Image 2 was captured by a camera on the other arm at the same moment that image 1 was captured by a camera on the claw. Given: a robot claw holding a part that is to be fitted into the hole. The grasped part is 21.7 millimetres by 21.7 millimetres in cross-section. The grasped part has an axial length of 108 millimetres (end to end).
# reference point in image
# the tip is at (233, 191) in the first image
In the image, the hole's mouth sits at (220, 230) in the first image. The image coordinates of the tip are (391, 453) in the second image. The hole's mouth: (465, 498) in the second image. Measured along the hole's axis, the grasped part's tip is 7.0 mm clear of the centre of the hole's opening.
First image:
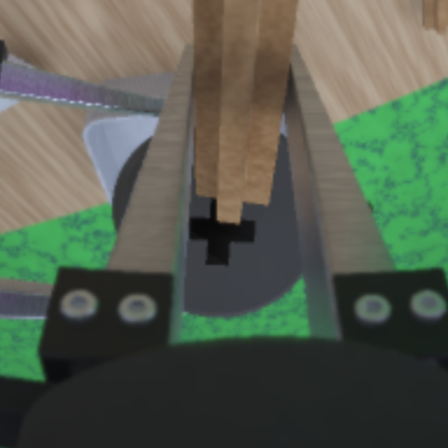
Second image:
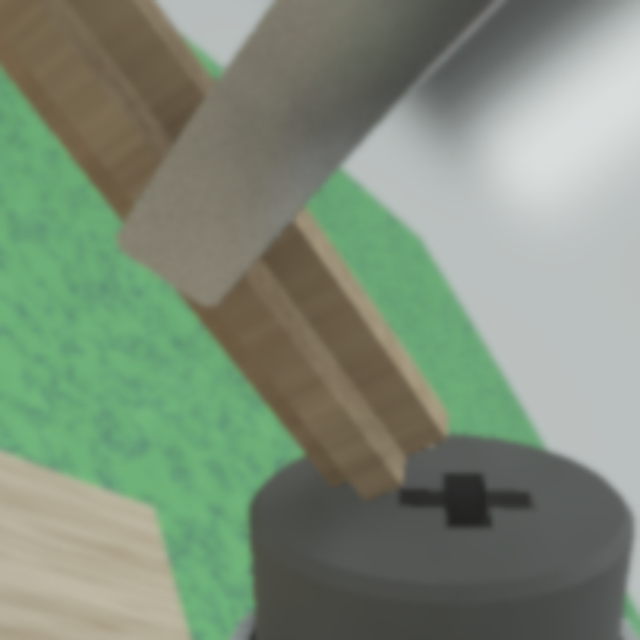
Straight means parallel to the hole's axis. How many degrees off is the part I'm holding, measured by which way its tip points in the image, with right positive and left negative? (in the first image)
9°
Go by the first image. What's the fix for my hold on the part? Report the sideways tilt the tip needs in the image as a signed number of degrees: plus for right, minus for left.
-9°
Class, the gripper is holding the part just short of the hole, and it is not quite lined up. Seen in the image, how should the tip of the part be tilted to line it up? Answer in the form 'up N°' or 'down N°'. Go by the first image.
up 33°
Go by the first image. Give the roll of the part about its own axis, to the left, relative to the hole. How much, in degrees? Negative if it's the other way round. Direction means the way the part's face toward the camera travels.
8
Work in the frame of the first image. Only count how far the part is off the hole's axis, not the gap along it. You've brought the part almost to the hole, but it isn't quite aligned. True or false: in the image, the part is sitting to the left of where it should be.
False
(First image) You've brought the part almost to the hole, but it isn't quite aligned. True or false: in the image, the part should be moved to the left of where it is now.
True
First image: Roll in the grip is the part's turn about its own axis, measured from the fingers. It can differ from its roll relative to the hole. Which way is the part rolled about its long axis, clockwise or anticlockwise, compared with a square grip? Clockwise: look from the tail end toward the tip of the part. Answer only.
Clockwise
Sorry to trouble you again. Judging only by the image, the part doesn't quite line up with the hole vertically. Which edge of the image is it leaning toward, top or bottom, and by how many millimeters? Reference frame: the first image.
Top, 12.2 mm
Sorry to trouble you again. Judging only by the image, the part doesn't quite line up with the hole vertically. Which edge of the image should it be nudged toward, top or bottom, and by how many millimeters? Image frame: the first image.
Bottom, 12.2 mm
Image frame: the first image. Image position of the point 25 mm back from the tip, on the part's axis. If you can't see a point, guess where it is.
(236, 145)
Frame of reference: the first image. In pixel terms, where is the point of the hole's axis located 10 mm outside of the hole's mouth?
(226, 233)
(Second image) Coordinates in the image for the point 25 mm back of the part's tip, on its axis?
(305, 336)
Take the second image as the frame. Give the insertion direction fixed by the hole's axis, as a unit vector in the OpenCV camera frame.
[0.00, 0.91, 0.41]
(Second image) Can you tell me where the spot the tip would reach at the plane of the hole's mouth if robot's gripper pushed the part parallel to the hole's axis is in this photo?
(390, 493)
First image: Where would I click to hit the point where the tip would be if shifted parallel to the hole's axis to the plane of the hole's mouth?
(228, 190)
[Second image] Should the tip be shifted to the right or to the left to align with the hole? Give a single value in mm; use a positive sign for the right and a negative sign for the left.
12.4
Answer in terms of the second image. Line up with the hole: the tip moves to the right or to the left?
Right
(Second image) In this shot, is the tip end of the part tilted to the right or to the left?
It's tilted to the right.
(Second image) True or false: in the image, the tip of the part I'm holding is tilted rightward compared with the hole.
True
